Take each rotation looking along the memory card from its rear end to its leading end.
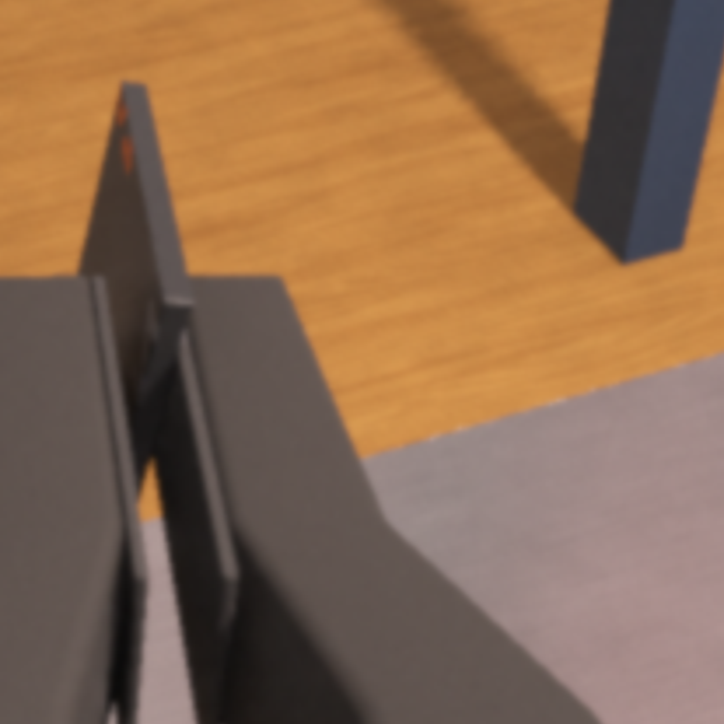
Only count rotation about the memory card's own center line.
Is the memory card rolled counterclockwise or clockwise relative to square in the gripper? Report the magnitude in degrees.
Clockwise, 9°

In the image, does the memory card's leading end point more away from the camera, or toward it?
Away
